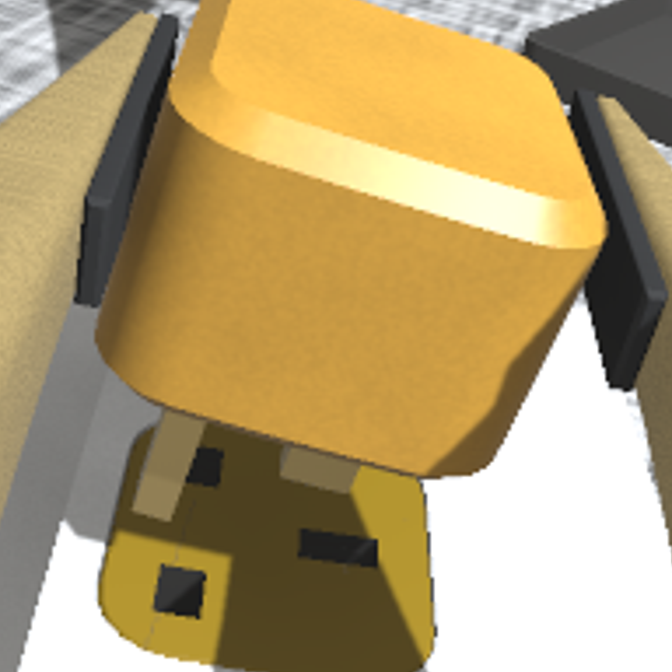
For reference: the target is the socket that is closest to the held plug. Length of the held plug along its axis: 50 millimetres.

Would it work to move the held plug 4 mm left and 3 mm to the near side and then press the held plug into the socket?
Not yet. That move goes the wrong way. Tilt the held plug's top 8° left, pivoting on its tip. Shift the held plug 4 mm right and 3 mm to the near side. Then slide it straight in.
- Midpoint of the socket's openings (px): (273, 538)
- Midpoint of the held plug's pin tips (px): (248, 459)
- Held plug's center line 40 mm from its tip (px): (367, 159)
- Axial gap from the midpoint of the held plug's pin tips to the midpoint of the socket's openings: 9 mm
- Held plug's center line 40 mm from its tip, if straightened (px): (311, 144)
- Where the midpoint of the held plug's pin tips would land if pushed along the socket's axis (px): (237, 516)
